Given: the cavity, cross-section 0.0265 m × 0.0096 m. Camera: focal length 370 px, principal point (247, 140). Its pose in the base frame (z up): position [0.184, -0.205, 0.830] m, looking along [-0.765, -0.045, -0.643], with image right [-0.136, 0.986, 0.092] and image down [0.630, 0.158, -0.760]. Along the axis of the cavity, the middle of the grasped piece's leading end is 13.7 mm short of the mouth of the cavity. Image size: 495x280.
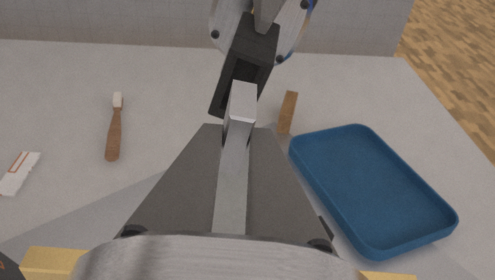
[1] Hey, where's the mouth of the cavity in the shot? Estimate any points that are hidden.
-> (238, 91)

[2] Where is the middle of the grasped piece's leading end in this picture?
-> (237, 109)

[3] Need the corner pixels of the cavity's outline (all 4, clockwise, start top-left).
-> (237, 60), (261, 69), (239, 118), (218, 110)

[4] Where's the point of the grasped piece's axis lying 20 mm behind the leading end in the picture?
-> (234, 145)

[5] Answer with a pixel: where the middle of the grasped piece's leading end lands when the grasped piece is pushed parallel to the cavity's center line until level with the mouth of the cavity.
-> (243, 87)

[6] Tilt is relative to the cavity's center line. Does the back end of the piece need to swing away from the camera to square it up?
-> Yes

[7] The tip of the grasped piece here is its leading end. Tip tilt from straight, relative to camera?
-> 3.0° away from the camera.

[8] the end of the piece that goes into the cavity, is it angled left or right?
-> left

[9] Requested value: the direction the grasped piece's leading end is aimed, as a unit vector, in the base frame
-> [-0.99, -0.11, 0.02]

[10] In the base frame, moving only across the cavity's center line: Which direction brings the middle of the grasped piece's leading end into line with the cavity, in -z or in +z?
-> -z

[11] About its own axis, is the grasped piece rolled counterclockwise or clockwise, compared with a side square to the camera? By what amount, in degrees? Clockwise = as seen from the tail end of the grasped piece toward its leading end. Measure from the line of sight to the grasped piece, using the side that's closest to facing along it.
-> clockwise, 7.5 deg

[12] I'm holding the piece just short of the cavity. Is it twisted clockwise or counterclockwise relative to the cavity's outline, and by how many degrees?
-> Counterclockwise, 6.4 degrees.

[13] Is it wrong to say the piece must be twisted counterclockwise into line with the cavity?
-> Yes

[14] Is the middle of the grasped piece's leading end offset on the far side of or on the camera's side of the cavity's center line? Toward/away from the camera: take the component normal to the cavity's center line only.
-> camera's side

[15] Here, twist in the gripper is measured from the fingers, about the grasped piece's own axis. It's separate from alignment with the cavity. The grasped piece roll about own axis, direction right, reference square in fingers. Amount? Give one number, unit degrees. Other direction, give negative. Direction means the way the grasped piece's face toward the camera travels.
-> +7.8

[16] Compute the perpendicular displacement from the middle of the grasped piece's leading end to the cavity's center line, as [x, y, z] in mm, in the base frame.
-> [-0.1, -1.9, -2.1]

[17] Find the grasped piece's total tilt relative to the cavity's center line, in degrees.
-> 6.4 deg
